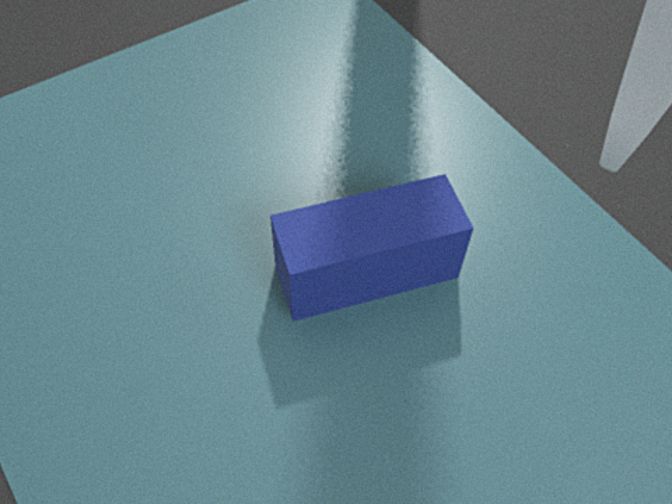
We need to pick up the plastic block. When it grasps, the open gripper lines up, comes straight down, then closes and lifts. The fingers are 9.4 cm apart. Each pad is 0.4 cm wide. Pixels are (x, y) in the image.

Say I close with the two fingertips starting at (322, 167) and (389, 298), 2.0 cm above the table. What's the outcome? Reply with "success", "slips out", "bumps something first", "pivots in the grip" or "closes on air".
success
